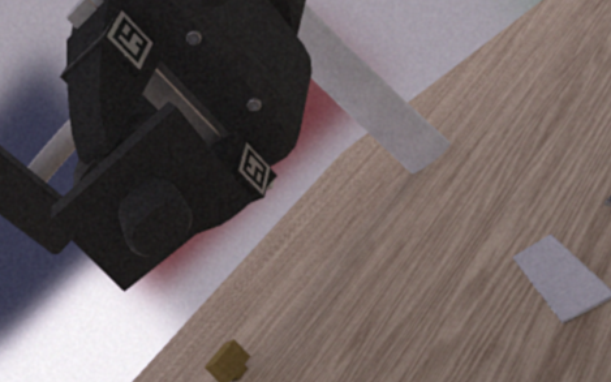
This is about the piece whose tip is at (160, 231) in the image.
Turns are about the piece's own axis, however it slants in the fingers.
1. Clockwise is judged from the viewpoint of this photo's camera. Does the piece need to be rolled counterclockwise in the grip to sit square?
yes
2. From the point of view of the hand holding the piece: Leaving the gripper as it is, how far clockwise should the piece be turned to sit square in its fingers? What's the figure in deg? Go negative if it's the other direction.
+5
